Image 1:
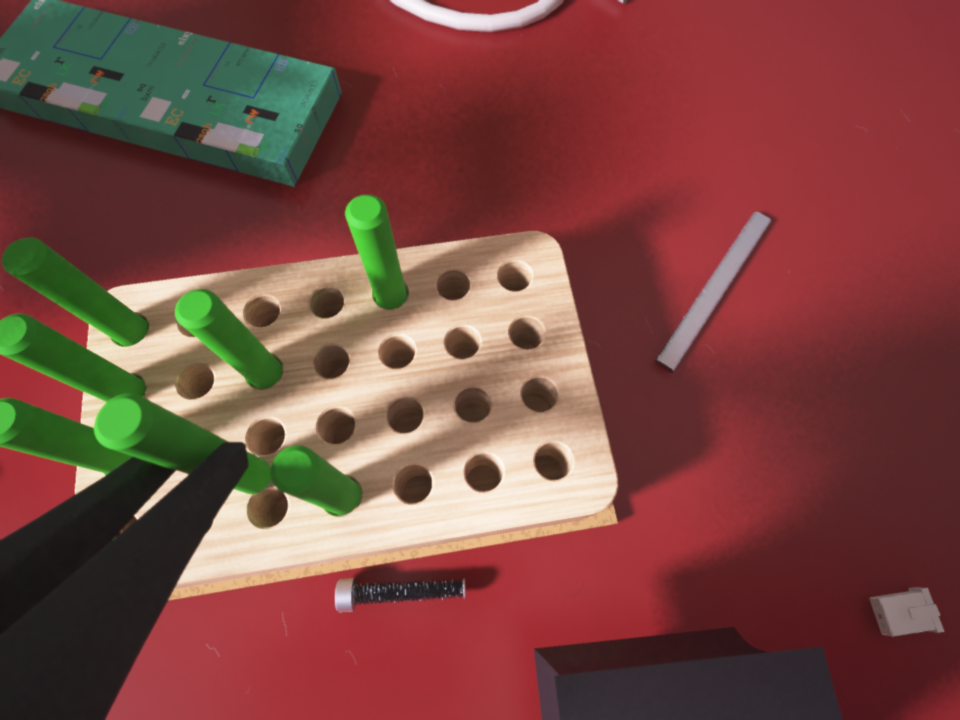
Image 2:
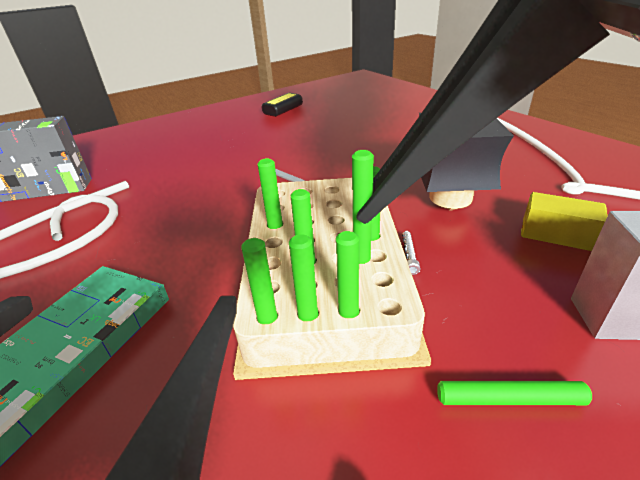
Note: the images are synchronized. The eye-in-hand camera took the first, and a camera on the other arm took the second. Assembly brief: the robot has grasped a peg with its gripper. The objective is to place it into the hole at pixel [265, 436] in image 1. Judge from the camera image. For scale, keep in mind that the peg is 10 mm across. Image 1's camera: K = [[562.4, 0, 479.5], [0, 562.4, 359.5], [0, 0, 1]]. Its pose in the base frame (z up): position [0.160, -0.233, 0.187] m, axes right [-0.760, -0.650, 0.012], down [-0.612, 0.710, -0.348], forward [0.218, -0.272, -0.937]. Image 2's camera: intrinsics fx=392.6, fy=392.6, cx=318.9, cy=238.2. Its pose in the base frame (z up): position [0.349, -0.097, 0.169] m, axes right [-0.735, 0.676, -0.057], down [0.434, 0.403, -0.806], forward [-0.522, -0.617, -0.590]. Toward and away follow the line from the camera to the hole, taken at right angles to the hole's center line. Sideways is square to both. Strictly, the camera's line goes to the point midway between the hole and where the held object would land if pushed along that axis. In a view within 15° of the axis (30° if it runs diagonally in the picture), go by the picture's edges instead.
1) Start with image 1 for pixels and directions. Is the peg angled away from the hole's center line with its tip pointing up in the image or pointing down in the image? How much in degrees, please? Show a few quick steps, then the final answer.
Tip at (255,476)
50 mm back along its center line: (162,437)
If it were straight, that would be at (162,437)
The difference has a component of 0.0 px down in the image
At about 5.55 px/mm, that's 0.0 / 5.55 = 0.0 mm
Its back end leans asin(0.0 / 50) = 0° that way
Answer: 0°
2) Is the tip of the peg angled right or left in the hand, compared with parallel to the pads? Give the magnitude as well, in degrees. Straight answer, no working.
0°
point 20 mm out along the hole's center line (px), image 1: (238,418)
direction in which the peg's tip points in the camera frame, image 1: [-0.01, 0.35, 0.94]
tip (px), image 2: (361,260)
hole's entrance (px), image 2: (341,258)
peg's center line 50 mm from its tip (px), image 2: (362,180)
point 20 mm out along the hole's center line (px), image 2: (340,229)
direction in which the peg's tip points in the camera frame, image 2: [0.06, 0.81, 0.59]
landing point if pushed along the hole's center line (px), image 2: (361,260)
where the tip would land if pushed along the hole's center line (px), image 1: (255,476)
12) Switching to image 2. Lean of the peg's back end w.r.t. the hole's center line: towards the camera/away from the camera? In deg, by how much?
0°
